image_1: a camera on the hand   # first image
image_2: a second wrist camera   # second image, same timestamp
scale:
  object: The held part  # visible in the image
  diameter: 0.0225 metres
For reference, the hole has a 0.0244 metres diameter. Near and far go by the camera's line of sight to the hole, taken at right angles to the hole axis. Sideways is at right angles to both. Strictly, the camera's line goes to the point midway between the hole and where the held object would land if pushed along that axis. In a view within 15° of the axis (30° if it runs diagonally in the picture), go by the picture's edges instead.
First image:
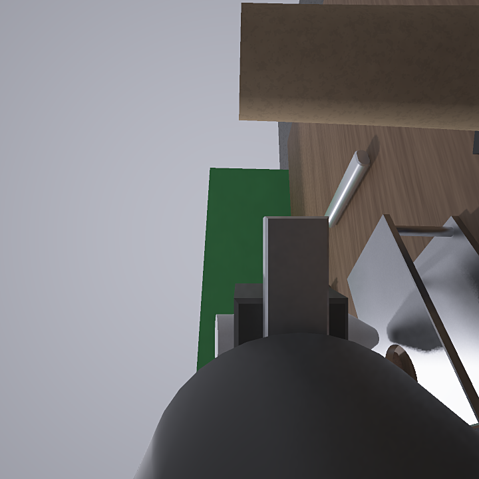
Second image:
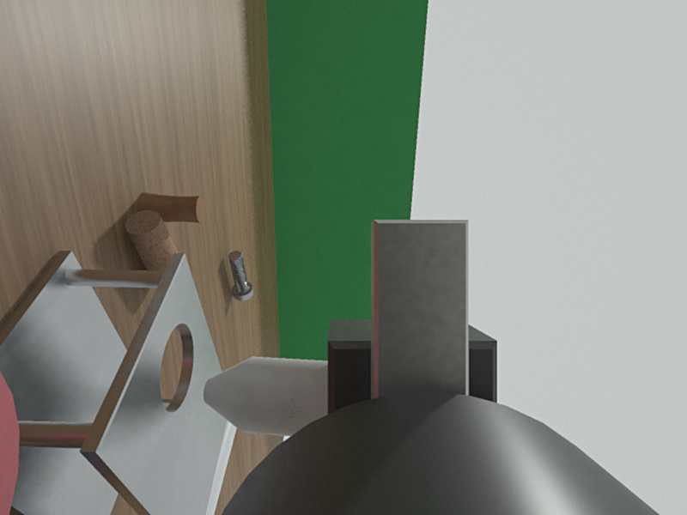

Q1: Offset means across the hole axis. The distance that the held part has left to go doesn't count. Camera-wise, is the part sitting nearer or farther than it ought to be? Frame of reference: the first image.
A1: farther
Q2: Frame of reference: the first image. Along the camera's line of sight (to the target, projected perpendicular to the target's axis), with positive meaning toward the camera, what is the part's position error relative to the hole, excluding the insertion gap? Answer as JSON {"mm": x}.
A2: {"mm": -8.6}
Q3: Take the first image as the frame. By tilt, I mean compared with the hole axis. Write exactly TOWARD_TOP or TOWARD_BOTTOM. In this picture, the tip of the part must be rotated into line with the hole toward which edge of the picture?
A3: TOWARD_BOTTOM
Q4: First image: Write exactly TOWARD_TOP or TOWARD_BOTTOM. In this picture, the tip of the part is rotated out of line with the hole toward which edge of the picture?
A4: TOWARD_TOP
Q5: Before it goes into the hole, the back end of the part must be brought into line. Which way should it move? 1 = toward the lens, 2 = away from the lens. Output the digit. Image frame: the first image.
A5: 2
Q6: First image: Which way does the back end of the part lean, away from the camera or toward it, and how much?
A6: Toward the camera, 7 degrees.
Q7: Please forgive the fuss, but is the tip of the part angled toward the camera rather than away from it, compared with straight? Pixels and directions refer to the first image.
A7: No
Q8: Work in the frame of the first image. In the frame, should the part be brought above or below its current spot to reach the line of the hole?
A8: Below
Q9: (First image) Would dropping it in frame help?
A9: Yes
